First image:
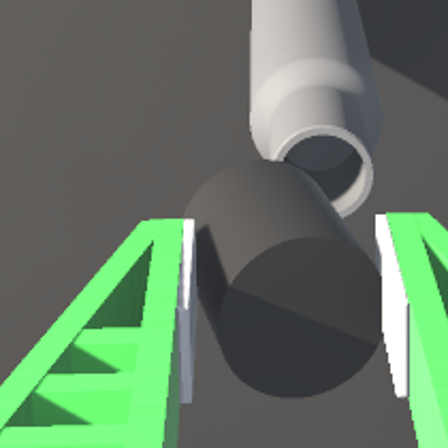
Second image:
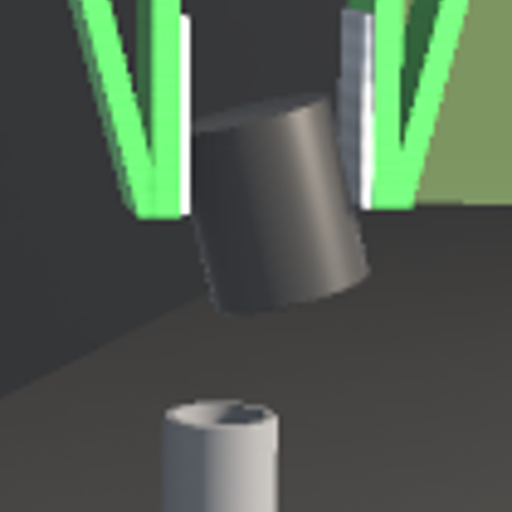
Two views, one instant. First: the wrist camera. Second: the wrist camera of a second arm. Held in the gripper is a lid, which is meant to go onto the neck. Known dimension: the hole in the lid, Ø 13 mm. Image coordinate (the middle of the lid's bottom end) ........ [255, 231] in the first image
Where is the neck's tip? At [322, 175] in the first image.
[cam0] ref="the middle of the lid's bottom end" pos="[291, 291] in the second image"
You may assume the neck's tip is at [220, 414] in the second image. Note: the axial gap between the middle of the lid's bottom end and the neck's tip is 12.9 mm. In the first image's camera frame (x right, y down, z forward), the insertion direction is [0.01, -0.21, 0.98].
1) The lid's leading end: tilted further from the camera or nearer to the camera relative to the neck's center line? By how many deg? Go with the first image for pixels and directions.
nearer, 2°
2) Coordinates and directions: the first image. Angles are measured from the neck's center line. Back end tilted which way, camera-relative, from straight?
Away from the camera.
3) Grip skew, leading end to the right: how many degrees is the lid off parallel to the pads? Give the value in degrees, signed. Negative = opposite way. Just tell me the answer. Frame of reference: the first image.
-13
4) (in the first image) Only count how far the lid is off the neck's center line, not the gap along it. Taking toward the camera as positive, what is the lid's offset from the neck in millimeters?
-0.7 mm
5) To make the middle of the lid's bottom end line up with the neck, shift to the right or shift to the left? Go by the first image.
right
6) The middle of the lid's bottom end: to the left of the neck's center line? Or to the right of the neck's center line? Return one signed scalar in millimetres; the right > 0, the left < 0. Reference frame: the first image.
-7.8
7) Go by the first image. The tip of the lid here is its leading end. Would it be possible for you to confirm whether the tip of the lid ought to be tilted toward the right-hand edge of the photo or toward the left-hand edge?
It ought to be tilted toward the right-hand edge.
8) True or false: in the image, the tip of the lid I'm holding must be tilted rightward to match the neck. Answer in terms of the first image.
True
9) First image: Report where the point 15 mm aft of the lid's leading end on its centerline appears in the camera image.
[292, 296]
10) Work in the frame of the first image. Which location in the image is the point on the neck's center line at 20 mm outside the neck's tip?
[331, 250]
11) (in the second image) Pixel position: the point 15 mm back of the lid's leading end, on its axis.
[259, 154]
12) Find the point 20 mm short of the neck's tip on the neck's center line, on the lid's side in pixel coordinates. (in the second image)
[222, 227]
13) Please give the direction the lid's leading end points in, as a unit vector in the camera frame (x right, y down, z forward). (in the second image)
[0.24, 0.95, 0.20]
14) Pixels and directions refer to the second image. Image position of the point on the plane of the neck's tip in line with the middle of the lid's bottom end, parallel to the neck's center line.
[289, 409]
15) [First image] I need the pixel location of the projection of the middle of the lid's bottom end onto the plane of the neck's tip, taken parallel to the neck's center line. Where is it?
[255, 184]
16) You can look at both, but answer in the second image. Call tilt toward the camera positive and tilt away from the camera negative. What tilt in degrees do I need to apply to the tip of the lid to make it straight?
+2°
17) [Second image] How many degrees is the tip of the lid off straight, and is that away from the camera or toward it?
2°, away from the camera
